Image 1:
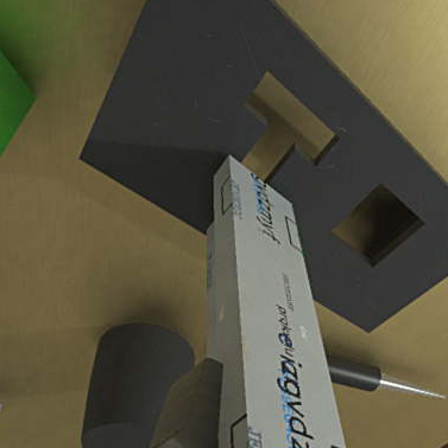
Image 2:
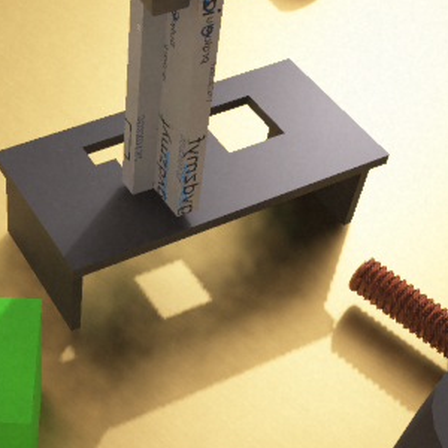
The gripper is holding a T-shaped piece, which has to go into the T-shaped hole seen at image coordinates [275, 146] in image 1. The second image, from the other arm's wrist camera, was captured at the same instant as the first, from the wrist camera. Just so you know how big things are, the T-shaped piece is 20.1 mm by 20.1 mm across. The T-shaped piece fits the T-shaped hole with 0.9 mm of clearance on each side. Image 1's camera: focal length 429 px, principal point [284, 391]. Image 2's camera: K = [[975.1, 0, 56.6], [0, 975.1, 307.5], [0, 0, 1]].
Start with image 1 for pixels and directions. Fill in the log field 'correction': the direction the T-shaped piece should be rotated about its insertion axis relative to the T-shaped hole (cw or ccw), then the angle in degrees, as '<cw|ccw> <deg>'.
ccw 2

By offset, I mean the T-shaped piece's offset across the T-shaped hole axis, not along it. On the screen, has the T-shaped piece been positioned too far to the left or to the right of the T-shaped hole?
It has been positioned too far to the left.

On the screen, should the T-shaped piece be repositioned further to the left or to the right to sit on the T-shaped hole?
It should be repositioned further to the right.

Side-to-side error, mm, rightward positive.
-9.8 mm

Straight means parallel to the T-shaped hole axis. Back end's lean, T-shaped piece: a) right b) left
a

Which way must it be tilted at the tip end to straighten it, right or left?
right

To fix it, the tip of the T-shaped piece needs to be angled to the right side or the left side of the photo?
It needs to be angled to the right side.

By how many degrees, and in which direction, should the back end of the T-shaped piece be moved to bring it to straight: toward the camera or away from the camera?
3°, away from the camera

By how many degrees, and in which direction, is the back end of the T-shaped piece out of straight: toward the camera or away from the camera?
3°, toward the camera

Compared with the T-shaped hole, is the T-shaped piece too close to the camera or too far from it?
Too far

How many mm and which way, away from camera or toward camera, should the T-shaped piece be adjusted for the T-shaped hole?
15.4 mm toward the camera.
